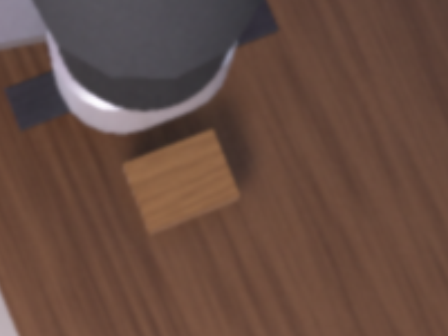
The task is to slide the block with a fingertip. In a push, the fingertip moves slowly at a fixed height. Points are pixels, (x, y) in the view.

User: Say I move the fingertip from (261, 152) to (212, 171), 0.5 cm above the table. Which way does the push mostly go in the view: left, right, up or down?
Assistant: left

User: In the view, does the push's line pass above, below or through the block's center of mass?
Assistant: Through it

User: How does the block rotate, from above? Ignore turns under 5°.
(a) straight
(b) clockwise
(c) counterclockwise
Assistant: a
